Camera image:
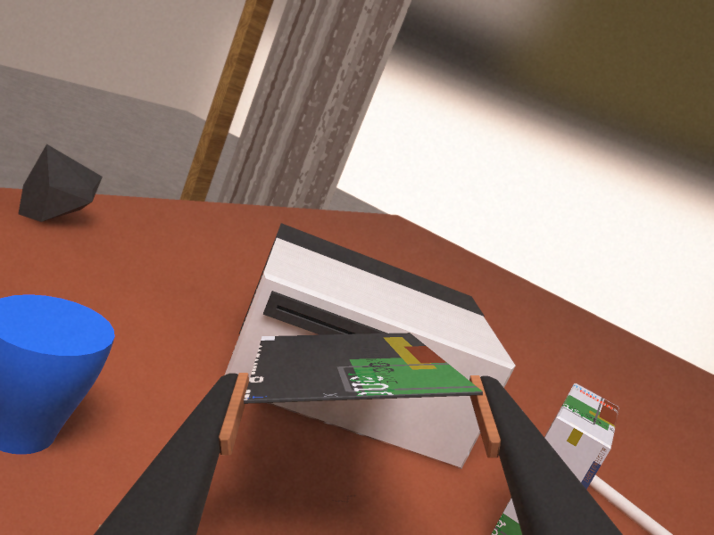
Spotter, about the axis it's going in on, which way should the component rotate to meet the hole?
Clockwise
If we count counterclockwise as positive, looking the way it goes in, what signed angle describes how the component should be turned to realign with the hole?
-22°
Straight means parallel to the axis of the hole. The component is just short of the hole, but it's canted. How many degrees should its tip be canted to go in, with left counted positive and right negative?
-4°
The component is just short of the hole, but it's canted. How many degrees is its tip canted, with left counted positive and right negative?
+4°
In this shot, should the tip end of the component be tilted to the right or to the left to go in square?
It should be tilted to the right.
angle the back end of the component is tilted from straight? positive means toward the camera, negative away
+14°
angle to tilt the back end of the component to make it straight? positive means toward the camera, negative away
-14°
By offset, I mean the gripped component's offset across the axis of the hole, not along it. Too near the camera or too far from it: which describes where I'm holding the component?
Too near the camera.
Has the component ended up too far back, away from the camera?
No
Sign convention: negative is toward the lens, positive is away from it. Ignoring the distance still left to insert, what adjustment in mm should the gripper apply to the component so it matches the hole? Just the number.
2.9
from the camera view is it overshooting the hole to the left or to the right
to the left
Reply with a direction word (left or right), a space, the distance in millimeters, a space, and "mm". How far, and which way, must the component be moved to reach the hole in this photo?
right 2.8 mm
